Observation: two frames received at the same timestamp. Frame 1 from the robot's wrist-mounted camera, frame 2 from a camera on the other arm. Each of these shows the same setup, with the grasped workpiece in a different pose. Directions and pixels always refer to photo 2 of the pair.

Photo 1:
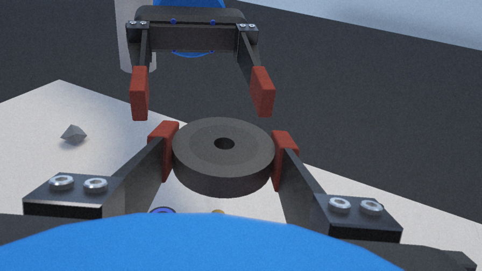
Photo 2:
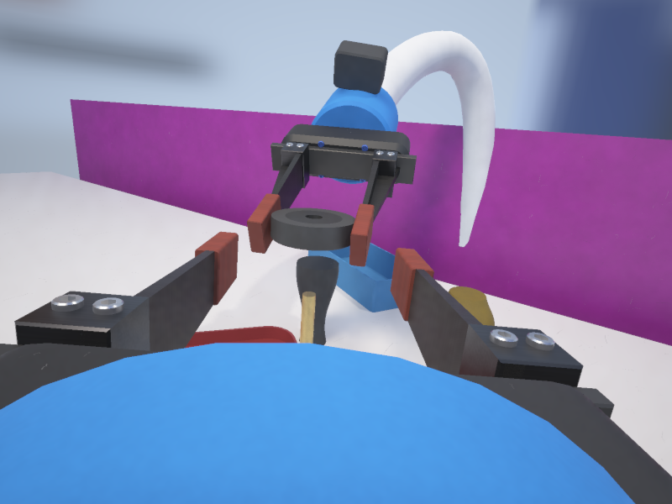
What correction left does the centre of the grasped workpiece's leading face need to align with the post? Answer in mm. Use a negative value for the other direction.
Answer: 0
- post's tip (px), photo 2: [309, 294]
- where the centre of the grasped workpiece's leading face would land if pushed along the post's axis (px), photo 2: [309, 294]

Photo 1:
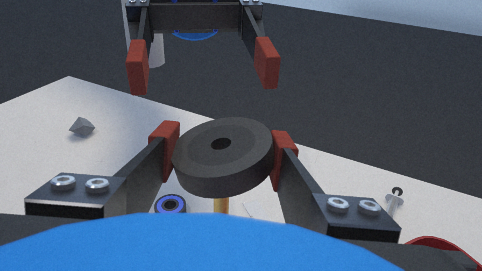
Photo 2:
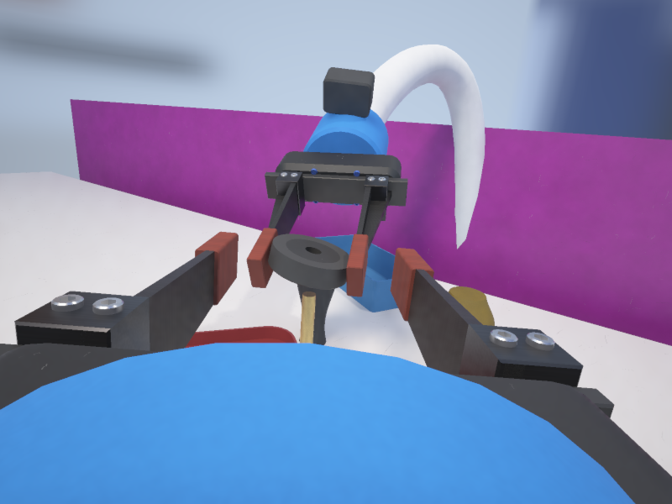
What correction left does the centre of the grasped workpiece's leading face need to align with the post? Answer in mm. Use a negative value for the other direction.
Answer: -2
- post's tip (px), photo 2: [309, 294]
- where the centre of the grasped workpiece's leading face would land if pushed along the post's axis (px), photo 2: [306, 294]

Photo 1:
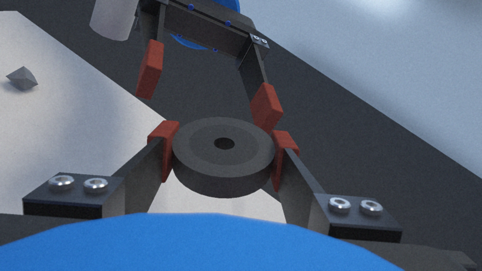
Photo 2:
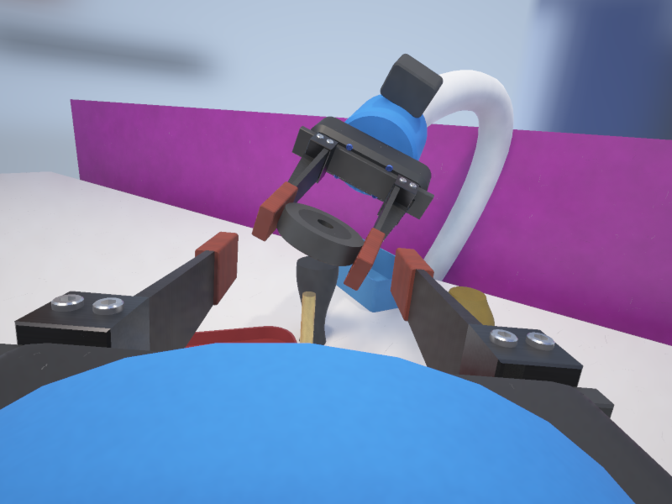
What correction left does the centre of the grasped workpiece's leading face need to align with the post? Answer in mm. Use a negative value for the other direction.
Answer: +2
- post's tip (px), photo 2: [309, 294]
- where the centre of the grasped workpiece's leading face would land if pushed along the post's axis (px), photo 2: [312, 298]
